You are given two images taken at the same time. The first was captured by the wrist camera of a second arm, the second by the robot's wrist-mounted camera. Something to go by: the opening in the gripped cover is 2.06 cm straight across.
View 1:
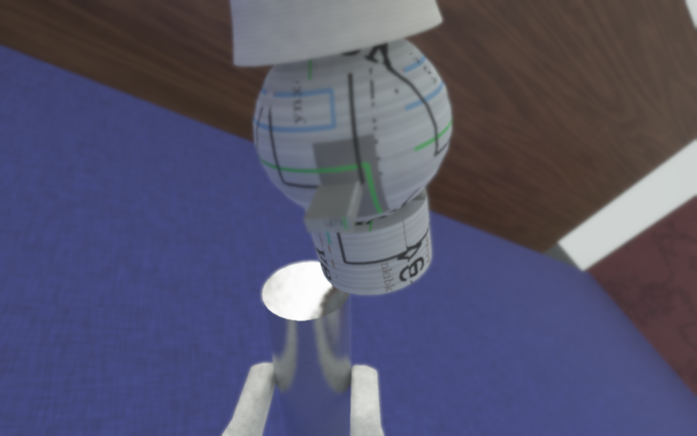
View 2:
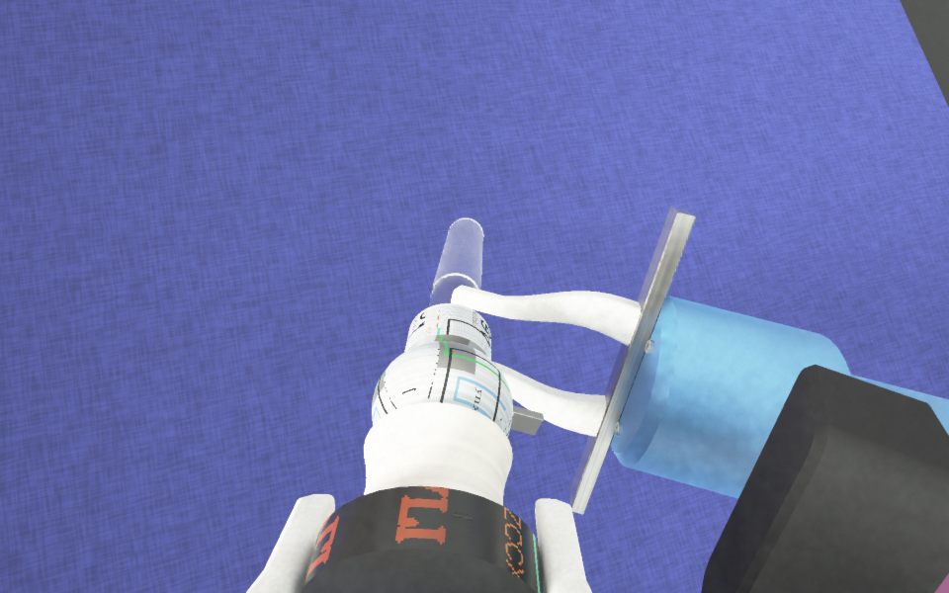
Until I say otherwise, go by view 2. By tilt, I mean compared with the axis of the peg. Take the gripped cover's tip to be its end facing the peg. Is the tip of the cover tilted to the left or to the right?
The tip is tilted to the left.

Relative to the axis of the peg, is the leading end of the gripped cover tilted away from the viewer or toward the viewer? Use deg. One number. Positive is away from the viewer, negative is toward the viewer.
-10

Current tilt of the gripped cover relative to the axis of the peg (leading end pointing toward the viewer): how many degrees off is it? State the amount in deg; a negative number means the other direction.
10

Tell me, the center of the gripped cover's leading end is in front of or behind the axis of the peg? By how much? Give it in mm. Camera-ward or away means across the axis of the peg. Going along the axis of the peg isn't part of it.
15.8 mm in front
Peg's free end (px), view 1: (306, 288)
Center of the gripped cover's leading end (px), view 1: (375, 256)
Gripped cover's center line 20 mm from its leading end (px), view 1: (360, 175)
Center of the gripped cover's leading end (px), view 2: (449, 337)
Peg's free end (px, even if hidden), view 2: (443, 367)
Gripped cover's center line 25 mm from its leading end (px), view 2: (444, 396)
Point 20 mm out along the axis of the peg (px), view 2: (438, 403)
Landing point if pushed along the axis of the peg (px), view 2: (451, 324)
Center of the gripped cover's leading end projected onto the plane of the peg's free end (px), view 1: (374, 287)
